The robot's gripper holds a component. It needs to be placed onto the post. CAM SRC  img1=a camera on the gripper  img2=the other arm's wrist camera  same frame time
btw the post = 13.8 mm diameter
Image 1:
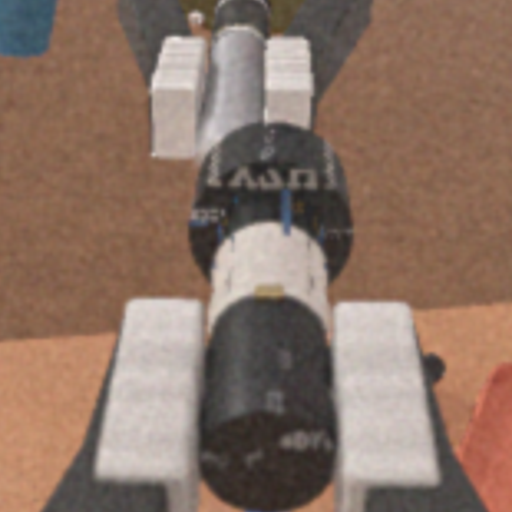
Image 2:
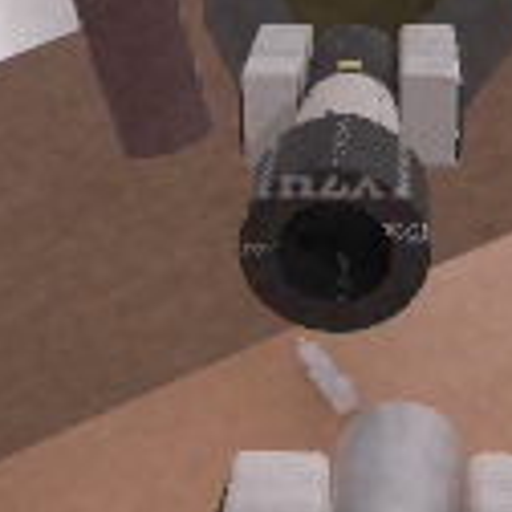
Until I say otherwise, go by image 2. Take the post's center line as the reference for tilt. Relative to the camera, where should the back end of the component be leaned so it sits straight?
Away from the camera
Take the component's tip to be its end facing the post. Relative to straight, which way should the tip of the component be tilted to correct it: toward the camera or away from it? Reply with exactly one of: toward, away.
toward
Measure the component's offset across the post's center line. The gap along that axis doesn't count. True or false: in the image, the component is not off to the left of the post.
False
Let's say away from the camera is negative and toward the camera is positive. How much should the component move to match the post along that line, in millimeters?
-10.1 mm
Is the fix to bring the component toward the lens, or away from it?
Away from the lens, 10.1 mm.
